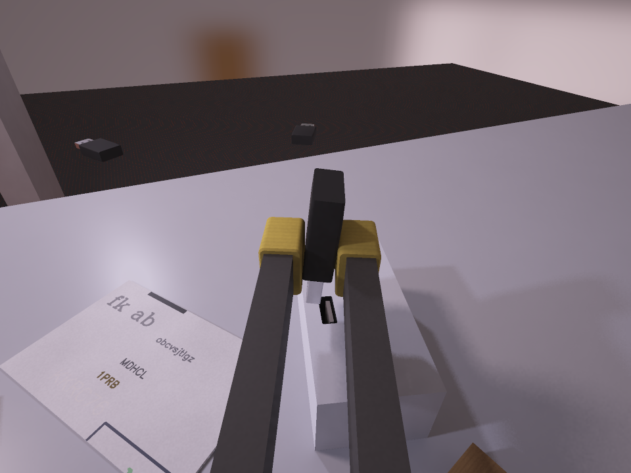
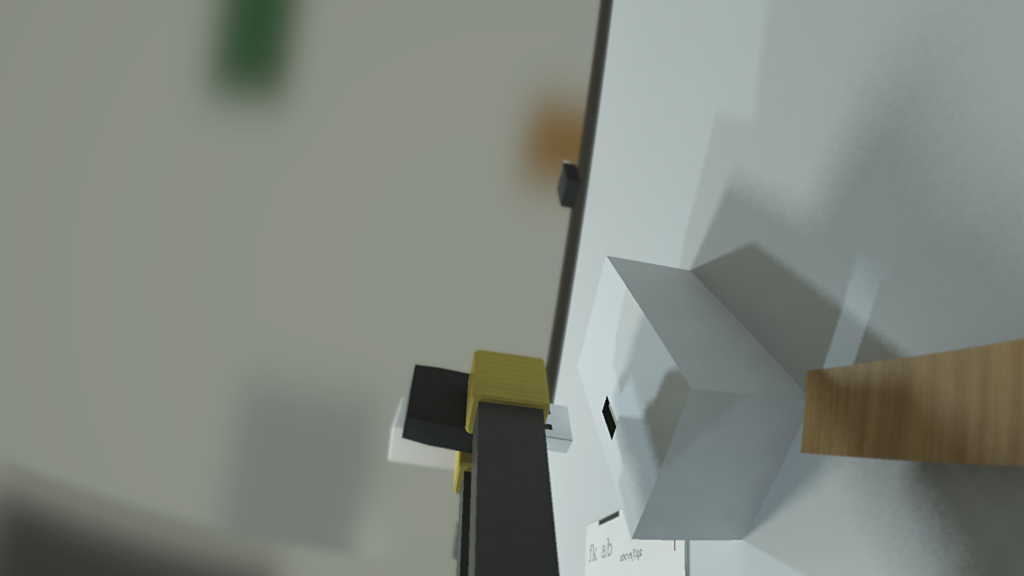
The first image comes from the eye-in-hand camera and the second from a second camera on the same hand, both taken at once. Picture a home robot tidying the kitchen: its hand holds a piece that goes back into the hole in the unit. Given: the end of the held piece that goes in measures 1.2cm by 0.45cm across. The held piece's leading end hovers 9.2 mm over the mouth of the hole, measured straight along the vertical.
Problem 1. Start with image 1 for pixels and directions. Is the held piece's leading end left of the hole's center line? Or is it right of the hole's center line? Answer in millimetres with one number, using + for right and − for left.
-4.8

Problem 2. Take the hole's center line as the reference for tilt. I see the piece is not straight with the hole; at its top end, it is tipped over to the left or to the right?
It is tipped to the right.

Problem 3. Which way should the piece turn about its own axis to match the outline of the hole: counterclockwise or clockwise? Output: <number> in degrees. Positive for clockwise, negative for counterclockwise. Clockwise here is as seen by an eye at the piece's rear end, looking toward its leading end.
-9

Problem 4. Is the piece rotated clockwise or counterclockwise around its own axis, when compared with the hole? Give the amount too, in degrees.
Clockwise, 9 degrees

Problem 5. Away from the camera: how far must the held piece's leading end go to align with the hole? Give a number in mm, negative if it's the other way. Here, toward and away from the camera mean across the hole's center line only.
+0.7
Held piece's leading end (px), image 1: (313, 290)
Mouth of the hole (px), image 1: (327, 309)
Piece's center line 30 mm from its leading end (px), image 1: (325, 210)
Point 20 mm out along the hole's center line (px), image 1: (330, 263)
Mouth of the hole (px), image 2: (609, 417)
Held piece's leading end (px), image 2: (567, 429)
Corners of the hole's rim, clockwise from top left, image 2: (606, 394), (617, 423), (611, 441), (601, 411)
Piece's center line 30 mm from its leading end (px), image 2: (442, 407)
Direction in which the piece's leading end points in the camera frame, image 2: [0.96, 0.22, 0.16]
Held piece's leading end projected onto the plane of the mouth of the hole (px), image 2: (604, 433)
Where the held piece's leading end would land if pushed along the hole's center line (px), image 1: (313, 310)

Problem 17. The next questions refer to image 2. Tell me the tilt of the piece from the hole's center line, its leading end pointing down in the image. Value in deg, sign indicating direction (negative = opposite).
+3

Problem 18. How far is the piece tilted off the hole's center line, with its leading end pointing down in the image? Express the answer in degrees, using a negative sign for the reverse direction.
+3
